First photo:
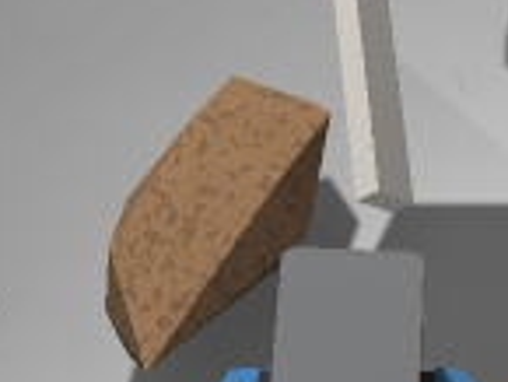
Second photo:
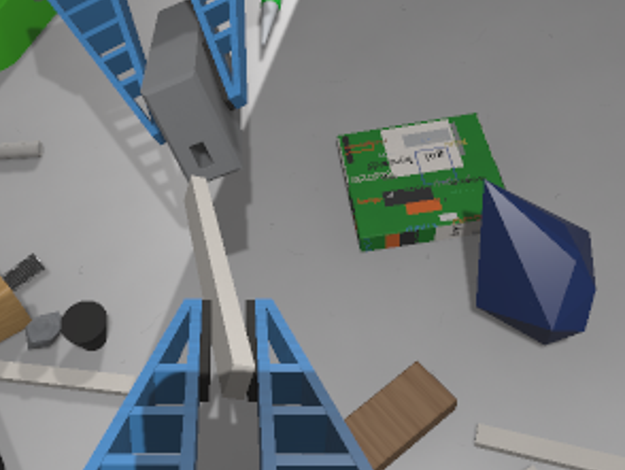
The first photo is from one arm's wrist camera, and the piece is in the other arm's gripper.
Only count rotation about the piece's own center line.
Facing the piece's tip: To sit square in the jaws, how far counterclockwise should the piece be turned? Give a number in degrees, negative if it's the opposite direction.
-15
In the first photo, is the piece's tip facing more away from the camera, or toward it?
Toward
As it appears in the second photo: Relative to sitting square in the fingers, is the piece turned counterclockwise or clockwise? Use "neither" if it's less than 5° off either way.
Clockwise
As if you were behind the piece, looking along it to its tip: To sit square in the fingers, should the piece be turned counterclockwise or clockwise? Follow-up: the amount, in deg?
15° counterclockwise
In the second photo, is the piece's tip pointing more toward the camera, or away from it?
Away
